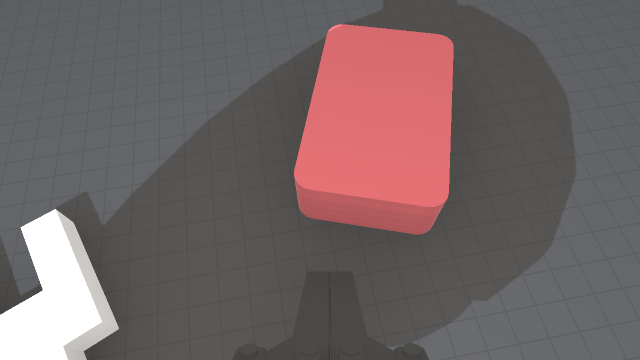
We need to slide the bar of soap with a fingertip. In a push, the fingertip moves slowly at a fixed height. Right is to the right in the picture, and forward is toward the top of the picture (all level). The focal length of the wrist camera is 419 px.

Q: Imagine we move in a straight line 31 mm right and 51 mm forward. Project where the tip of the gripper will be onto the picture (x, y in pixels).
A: (399, 174)

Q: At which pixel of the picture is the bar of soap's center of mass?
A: (377, 122)

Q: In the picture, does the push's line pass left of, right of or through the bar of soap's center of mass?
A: Right of it

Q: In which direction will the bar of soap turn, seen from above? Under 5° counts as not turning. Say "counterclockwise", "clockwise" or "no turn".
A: counterclockwise

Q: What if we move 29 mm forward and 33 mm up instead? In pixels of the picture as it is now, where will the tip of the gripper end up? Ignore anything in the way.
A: (328, 184)
